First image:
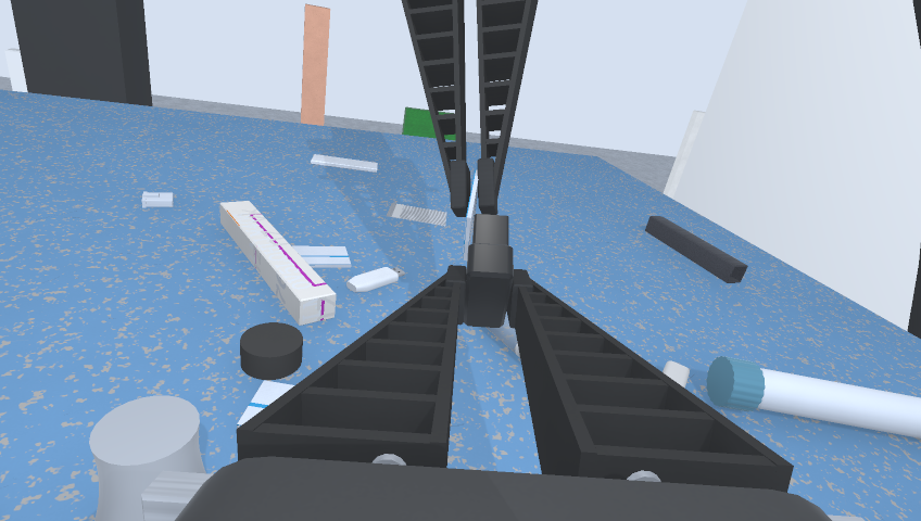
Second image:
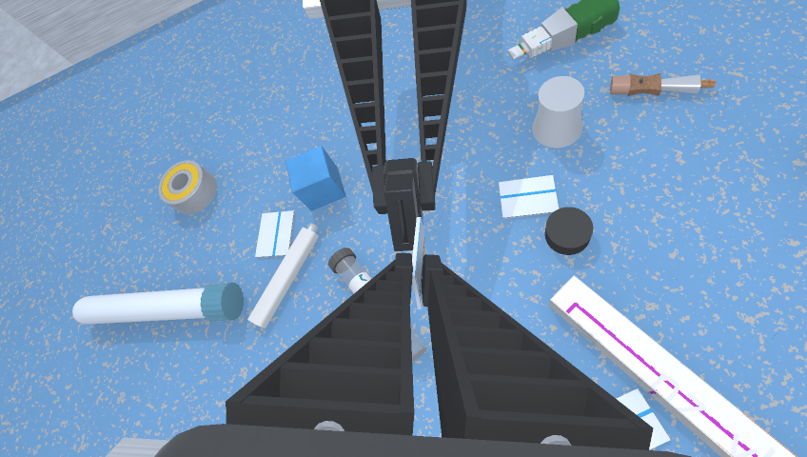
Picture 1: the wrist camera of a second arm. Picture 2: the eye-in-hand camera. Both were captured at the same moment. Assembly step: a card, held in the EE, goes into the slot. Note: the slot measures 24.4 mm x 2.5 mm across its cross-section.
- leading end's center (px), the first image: (466, 240)
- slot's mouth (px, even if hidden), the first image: (488, 242)
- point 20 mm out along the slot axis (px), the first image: (489, 204)
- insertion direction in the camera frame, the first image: [-0.06, 0.82, -0.58]
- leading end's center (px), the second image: (422, 235)
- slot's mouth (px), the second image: (402, 222)
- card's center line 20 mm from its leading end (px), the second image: (418, 269)
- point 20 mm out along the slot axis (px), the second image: (401, 250)
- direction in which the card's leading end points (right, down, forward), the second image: [0.10, -0.73, 0.68]
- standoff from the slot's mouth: 4.3 mm
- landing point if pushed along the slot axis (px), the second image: (422, 229)
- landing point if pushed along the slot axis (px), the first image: (466, 248)
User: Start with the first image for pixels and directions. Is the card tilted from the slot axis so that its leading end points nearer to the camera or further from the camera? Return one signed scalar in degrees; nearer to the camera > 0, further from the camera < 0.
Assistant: +10
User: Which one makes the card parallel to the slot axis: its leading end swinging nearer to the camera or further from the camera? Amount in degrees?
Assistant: 10 deg further
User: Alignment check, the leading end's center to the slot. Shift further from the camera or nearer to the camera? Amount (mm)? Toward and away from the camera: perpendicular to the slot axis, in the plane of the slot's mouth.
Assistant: 4.5 mm nearer
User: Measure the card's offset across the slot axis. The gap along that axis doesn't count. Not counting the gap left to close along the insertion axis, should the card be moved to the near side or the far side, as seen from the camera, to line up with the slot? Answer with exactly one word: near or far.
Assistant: near
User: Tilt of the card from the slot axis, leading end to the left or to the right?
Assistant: left
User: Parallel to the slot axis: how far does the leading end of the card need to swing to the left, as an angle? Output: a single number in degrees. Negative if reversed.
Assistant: -4
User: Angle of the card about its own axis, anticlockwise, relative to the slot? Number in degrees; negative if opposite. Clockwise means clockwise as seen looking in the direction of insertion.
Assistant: +1
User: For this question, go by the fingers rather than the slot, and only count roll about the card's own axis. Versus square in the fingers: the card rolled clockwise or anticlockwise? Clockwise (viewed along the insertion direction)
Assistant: anticlockwise
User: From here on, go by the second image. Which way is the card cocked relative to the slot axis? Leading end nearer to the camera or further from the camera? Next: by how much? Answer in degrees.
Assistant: 10 deg nearer
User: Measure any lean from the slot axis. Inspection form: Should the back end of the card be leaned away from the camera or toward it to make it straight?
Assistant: The back end should be leaned 10° toward the camera.
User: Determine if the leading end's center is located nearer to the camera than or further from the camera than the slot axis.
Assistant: further
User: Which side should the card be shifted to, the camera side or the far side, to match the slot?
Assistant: The camera side, 3.5 mm.
